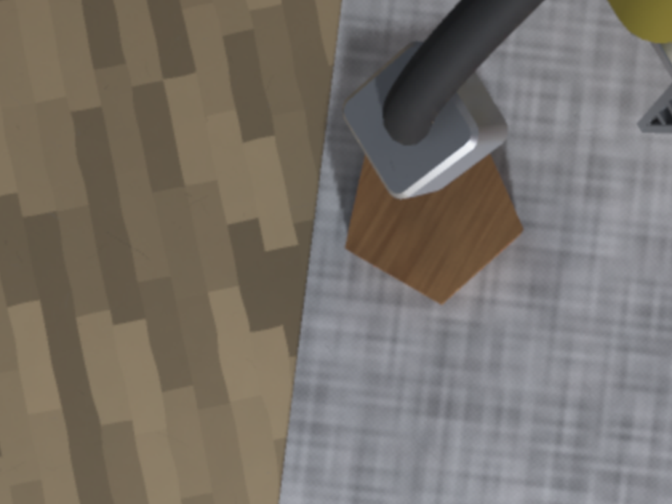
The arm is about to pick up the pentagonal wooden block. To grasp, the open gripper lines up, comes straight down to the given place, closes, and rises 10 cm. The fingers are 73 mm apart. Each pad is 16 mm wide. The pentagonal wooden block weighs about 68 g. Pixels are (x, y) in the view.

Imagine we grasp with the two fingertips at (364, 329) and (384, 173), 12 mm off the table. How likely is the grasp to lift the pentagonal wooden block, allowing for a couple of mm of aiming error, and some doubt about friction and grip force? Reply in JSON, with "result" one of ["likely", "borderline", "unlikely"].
{"result": "unlikely"}
